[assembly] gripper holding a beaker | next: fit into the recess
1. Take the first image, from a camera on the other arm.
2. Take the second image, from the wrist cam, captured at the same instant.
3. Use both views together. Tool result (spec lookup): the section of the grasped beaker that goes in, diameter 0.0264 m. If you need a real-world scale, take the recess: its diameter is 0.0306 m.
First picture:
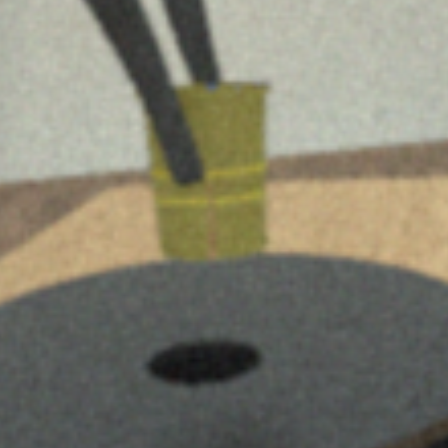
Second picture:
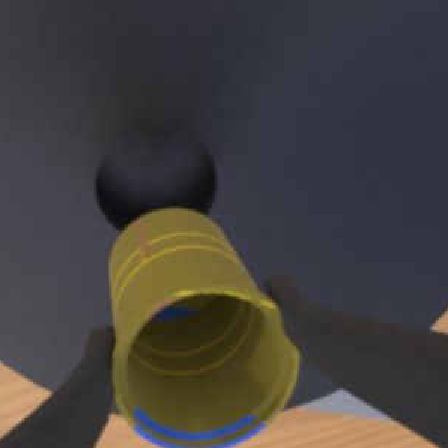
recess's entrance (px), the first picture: [204, 361]
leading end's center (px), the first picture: [213, 248]
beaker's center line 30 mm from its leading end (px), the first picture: [205, 122]
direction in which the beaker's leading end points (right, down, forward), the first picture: [0.06, 0.95, 0.31]
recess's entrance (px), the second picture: [156, 185]
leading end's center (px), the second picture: [170, 265]
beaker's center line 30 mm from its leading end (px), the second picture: [197, 344]
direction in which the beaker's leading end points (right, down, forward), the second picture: [-0.15, -0.25, 0.96]
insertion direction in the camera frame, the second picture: [-0.08, -0.27, 0.96]
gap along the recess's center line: 30.6 mm
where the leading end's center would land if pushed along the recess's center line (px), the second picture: [159, 206]
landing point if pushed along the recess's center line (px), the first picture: [224, 363]
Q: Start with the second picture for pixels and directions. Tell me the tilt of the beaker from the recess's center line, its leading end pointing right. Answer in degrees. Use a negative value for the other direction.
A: -4
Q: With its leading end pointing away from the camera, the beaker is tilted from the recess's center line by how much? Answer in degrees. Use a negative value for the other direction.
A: 0
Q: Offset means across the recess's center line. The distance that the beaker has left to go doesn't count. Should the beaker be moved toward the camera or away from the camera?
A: toward the camera
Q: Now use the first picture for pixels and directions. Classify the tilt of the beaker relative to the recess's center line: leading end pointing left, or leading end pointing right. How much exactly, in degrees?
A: left, 1°
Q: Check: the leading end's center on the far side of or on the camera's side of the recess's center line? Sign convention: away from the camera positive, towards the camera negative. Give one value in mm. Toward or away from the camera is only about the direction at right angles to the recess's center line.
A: -2.5
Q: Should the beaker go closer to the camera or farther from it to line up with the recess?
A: Farther
